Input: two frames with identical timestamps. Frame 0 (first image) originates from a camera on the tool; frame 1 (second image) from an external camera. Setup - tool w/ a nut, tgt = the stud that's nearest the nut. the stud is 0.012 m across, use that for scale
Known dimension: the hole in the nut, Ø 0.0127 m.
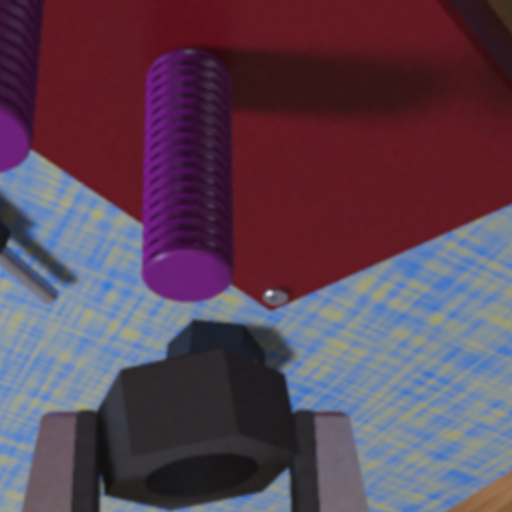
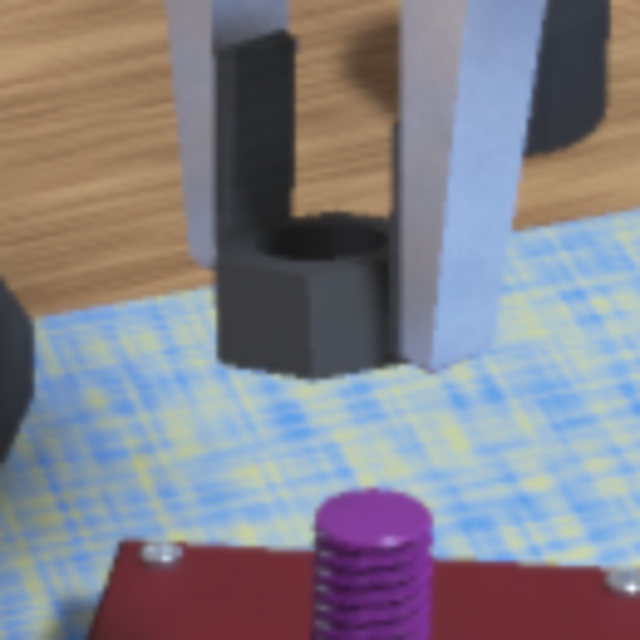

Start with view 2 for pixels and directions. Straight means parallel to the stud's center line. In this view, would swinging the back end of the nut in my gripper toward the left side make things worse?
Yes
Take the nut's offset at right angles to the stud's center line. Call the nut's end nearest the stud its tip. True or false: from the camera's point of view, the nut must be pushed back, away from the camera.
True
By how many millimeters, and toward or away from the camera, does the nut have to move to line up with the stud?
4 mm away from the camera.
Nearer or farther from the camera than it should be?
nearer
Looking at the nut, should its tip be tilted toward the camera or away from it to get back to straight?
away
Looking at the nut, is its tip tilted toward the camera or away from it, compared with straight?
toward
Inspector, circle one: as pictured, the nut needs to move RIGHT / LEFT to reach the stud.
Right
